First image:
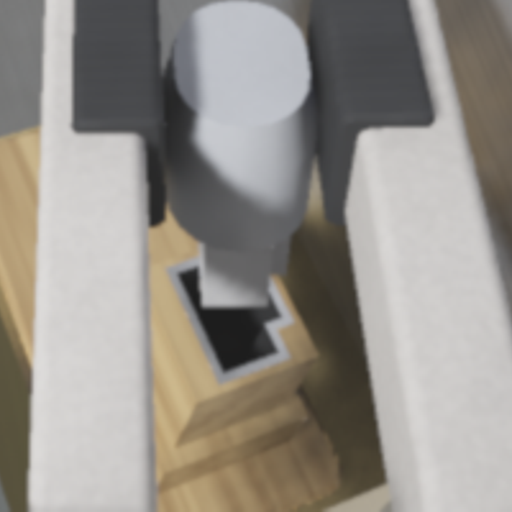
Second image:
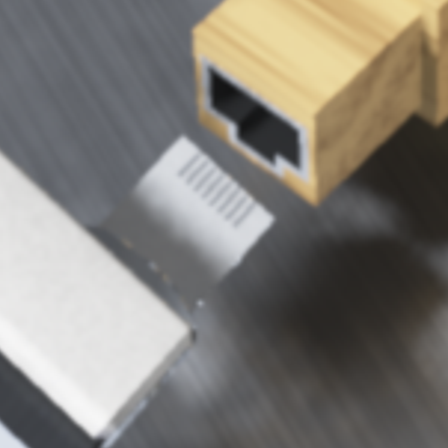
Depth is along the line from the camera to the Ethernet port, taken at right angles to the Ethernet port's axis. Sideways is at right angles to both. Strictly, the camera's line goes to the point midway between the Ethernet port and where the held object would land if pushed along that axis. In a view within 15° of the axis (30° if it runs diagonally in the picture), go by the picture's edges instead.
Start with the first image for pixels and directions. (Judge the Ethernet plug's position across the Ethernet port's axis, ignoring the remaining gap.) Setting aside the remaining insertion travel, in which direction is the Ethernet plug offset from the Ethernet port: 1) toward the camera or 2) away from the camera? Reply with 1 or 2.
2
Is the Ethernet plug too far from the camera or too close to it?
Too far from the camera, by 2 mm.
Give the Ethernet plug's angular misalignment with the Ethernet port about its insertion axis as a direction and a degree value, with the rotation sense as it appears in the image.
clockwise 23 deg
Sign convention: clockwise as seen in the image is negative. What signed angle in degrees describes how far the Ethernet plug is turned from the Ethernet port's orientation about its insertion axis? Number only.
-23
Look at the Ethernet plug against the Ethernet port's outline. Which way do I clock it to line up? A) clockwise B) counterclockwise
B
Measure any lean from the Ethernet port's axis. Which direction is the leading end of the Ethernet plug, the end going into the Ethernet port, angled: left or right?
right
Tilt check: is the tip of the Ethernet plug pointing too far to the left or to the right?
right
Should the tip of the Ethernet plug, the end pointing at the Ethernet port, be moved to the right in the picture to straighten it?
No
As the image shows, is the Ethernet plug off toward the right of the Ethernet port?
No
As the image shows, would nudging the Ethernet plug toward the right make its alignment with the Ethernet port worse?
No
